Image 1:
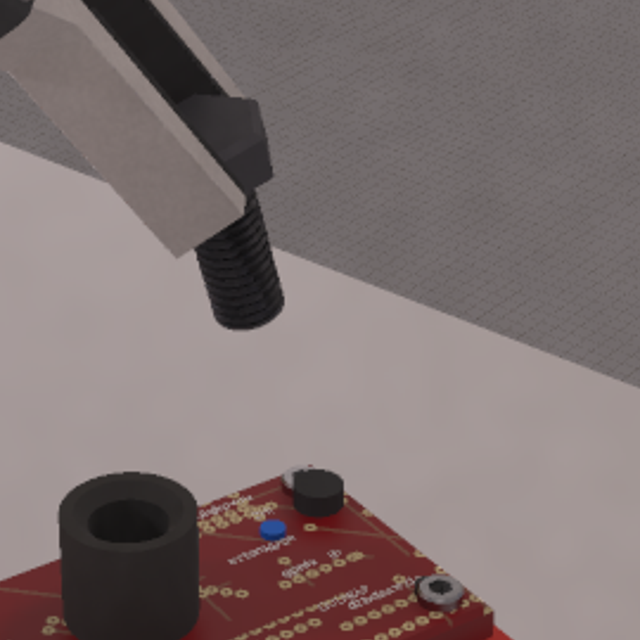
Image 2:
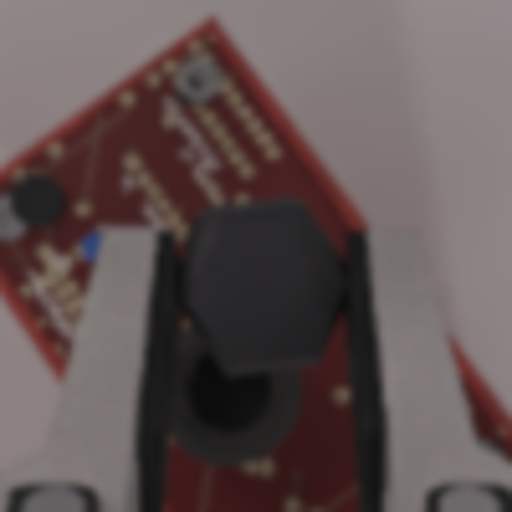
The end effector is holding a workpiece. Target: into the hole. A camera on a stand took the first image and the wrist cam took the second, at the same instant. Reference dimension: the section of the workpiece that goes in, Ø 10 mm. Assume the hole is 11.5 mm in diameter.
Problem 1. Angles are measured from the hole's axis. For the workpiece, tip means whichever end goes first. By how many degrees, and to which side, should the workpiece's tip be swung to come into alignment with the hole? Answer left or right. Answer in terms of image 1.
12.5 degrees, left
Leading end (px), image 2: (224, 244)
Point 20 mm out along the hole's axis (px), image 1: (124, 387)
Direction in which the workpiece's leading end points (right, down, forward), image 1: [0.23, 0.81, 0.54]
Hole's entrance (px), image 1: (128, 510)
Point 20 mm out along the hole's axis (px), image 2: (225, 394)
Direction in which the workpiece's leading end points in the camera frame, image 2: [-0.16, 0.01, 0.99]
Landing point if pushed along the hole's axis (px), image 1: (250, 514)
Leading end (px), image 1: (249, 308)
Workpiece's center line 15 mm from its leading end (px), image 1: (224, 219)
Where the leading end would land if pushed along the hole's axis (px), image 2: (230, 258)

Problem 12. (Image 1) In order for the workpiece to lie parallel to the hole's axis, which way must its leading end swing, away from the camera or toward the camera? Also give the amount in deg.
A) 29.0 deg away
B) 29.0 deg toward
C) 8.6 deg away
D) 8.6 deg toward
D

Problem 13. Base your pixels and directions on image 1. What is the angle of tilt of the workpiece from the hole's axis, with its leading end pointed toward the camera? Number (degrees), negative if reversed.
-8.6
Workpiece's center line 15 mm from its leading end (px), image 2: (244, 266)
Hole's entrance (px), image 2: (228, 389)

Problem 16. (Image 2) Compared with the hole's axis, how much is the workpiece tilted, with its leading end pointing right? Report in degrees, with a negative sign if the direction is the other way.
-9.3

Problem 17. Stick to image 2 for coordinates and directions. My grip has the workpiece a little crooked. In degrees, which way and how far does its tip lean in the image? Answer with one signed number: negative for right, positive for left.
9.3°
